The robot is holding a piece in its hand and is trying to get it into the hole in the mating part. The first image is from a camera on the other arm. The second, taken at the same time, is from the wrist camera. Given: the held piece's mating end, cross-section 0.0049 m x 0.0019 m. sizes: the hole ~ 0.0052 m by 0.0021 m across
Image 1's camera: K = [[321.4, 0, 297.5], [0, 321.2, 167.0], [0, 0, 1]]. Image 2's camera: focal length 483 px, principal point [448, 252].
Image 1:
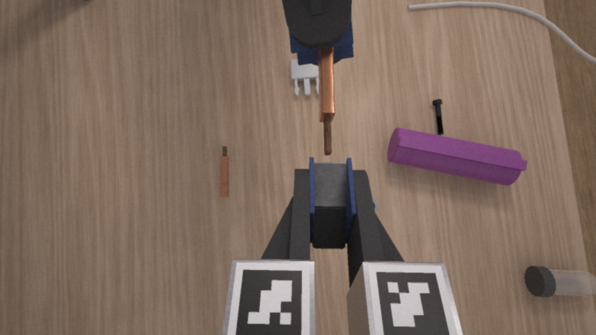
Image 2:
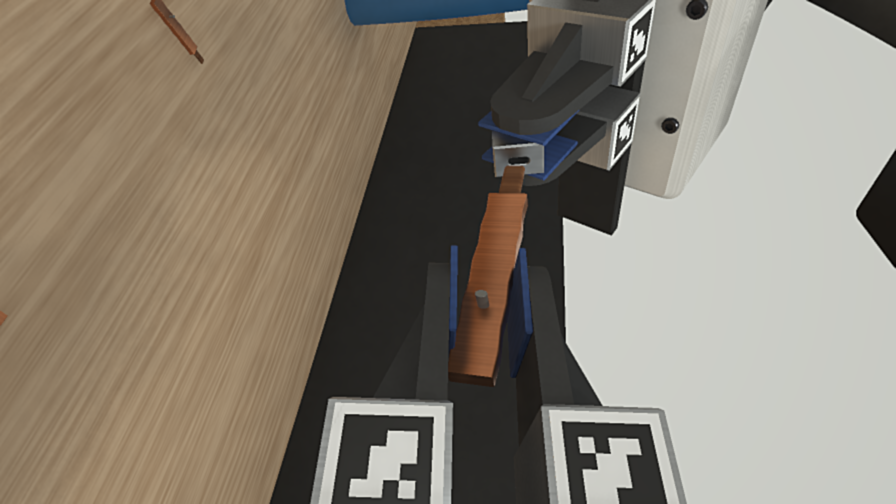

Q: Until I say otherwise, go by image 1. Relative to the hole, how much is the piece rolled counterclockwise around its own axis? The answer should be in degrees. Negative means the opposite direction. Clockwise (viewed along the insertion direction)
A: 2
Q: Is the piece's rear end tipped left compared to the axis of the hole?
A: Yes
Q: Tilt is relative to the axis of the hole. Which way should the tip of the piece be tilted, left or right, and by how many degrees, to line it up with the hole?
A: Left, 2 degrees
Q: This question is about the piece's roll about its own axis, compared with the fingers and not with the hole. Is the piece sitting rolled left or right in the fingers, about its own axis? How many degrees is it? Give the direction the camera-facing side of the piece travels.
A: Right, 12°
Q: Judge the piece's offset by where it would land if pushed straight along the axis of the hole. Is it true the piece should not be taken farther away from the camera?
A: Yes
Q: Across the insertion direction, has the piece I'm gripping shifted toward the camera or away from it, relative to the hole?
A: It has shifted away from the camera.
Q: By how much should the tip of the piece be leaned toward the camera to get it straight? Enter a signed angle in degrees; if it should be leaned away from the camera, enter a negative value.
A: -11°
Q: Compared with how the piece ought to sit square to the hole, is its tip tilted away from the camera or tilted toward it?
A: Toward it
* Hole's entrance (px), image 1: [328, 162]
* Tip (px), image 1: [327, 153]
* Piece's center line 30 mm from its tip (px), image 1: [325, 60]
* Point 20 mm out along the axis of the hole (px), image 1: [329, 93]
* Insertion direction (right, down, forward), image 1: [-0.01, 1.00, 0.00]
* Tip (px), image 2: [514, 168]
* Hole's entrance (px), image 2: [518, 161]
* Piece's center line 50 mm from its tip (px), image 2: [476, 351]
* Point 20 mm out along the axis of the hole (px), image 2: [524, 217]
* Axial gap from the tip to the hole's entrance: 2.5 mm
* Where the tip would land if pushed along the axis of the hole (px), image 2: [514, 161]
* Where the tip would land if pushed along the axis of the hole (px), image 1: [327, 162]
